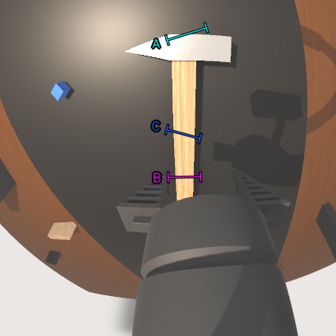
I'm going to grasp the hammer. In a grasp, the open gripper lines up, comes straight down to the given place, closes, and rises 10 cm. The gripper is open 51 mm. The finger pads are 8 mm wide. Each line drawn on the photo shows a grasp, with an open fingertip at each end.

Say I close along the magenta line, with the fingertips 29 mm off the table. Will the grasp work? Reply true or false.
false
